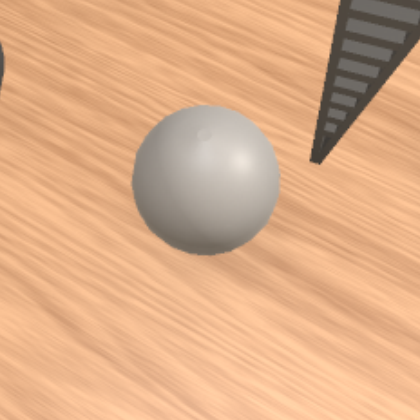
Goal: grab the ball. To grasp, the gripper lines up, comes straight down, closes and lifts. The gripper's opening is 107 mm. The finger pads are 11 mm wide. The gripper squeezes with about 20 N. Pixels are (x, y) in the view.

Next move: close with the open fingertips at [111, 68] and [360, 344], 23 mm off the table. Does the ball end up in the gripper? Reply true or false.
true
